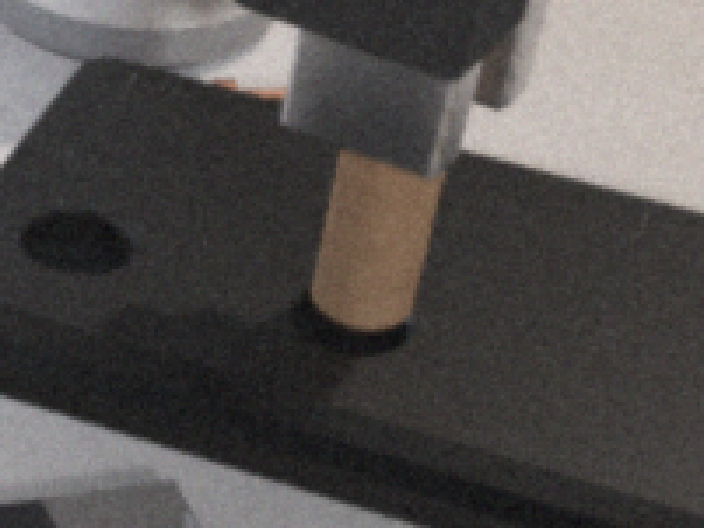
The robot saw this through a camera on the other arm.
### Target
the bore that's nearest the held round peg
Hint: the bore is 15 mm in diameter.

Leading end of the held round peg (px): [358, 311]
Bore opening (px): [350, 320]
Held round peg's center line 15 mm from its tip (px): [380, 214]
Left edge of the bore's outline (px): [292, 308]
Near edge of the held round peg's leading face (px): [354, 330]
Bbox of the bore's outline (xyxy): [292, 286, 408, 354]
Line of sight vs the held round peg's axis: 56°
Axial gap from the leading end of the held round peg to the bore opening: 0.2 mm
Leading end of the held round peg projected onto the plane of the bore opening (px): [358, 312]
